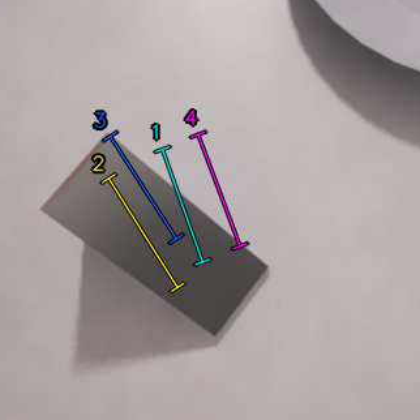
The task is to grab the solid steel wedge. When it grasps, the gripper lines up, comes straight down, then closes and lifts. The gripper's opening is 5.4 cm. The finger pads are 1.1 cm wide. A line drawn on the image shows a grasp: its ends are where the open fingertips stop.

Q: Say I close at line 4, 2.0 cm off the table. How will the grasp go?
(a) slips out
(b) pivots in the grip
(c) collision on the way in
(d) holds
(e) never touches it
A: e
